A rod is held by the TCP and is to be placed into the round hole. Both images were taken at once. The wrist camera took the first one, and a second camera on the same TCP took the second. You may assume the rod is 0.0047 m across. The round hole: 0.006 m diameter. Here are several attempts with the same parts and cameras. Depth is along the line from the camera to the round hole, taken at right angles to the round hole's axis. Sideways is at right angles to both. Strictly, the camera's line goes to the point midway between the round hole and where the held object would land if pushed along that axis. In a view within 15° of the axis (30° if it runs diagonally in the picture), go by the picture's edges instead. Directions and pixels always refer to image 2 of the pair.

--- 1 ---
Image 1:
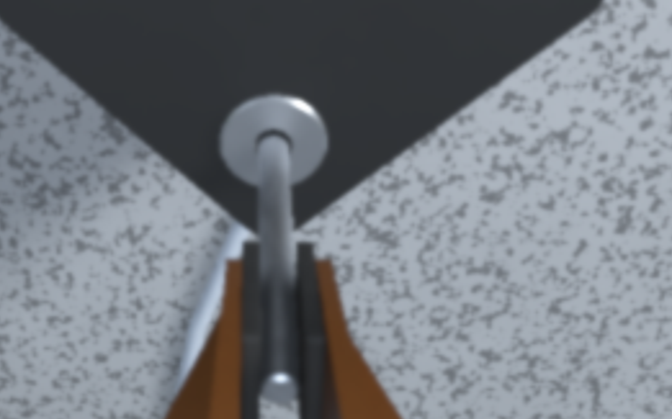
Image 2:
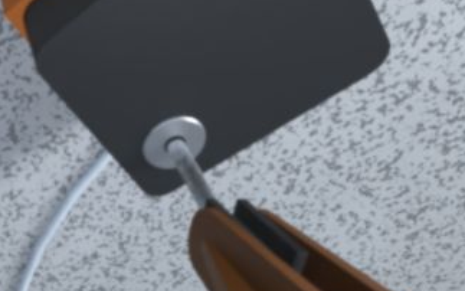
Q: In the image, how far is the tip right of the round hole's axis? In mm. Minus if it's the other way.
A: 0.0
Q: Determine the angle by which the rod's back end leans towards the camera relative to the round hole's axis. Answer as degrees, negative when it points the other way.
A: 0
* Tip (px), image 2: (175, 146)
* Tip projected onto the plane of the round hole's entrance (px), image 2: (174, 144)
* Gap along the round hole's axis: 0.9 mm

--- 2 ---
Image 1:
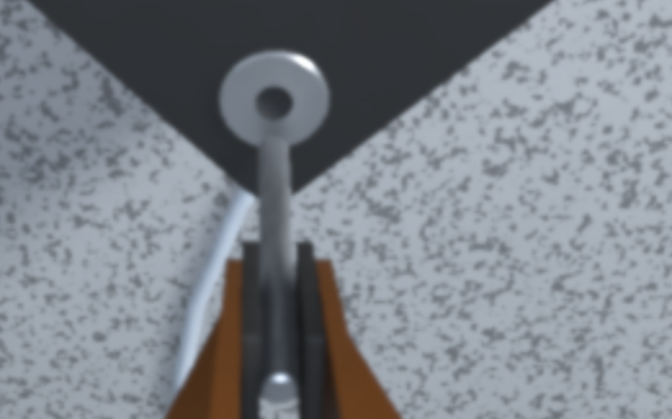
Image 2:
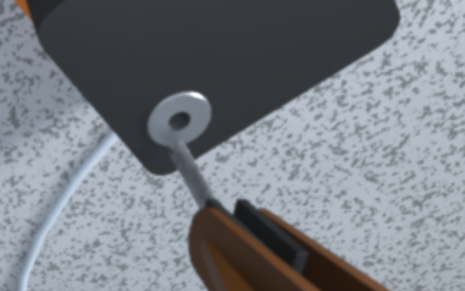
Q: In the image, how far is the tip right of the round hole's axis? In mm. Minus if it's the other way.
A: -4.0
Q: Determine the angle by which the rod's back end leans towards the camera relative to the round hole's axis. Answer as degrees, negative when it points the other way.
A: 0
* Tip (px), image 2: (175, 146)
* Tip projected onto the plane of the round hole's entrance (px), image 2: (172, 141)
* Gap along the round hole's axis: 2.5 mm

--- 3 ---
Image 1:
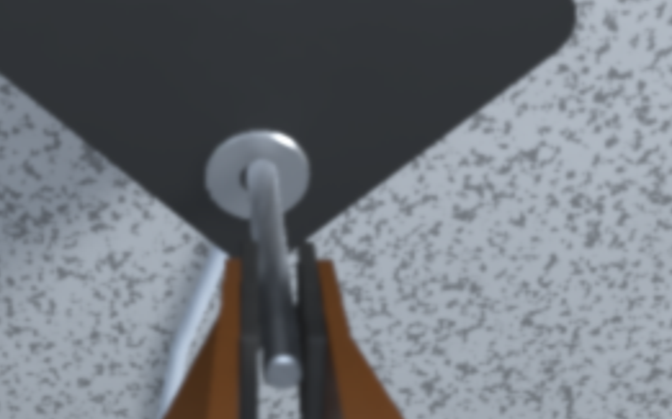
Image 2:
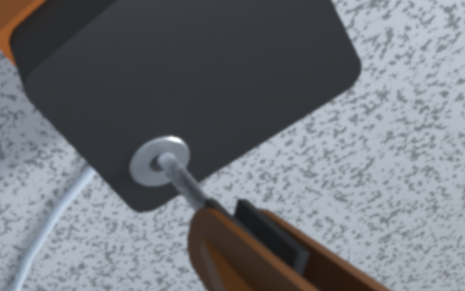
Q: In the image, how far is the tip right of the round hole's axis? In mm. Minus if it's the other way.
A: 1.7
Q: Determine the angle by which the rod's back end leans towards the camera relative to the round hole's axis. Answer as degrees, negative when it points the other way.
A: 6
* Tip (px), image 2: (165, 159)
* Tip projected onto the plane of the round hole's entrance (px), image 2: (163, 157)
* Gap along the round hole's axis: 1.3 mm

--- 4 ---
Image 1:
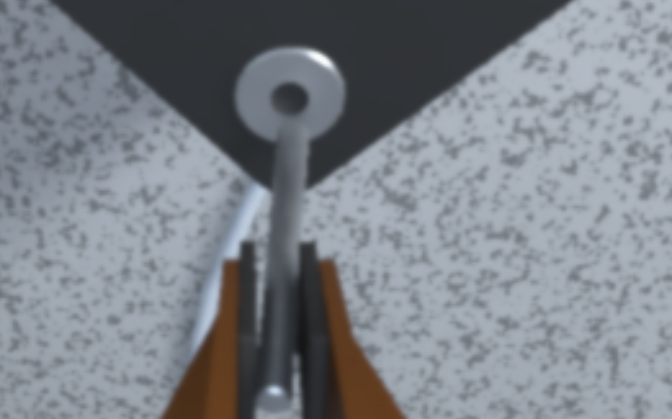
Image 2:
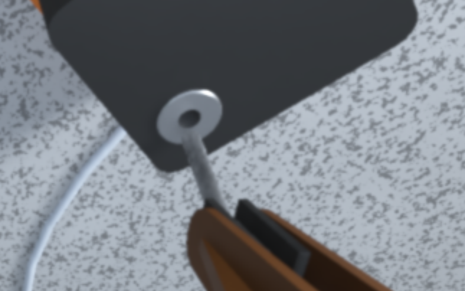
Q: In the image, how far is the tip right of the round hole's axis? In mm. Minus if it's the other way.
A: -2.0
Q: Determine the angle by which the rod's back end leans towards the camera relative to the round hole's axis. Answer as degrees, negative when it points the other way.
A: -1
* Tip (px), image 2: (190, 137)
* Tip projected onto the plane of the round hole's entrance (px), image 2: (187, 132)
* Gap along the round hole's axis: 2.6 mm

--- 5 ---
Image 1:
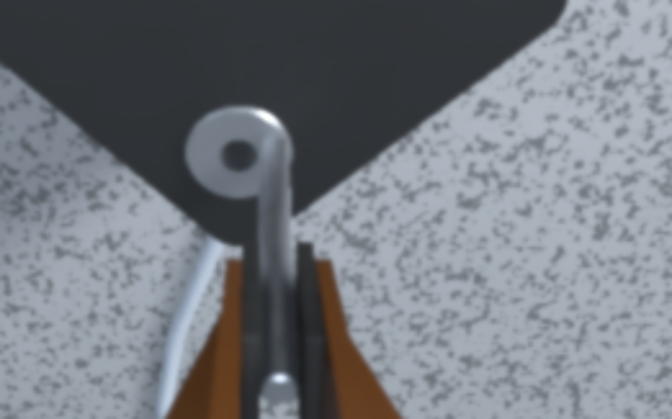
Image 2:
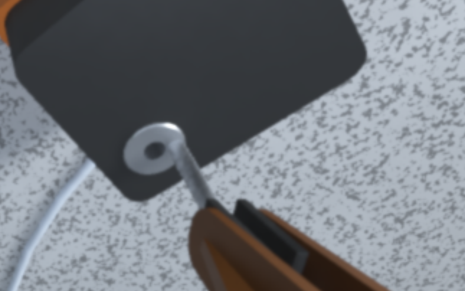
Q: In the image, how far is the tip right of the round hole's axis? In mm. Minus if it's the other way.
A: 5.2
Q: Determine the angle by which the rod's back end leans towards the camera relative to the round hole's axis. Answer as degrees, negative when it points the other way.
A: 0
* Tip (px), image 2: (175, 146)
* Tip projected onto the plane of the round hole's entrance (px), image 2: (175, 146)
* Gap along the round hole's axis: 0.2 mm

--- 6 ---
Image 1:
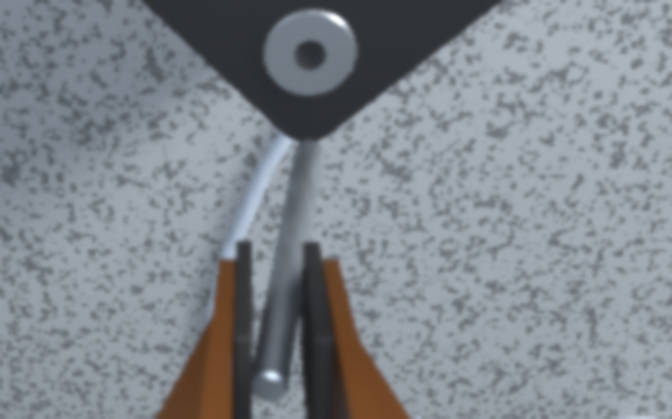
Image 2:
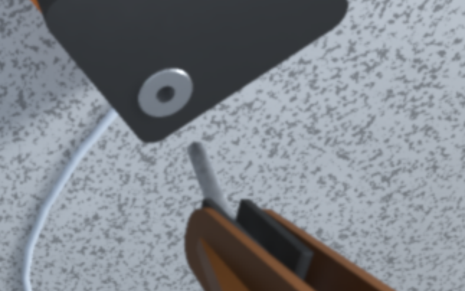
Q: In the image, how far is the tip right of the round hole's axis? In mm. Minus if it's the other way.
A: -0.8
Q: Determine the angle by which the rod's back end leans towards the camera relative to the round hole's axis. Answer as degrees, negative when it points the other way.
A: 5
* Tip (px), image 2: (196, 148)
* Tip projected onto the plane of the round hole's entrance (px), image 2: (161, 93)
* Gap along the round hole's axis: 32.6 mm
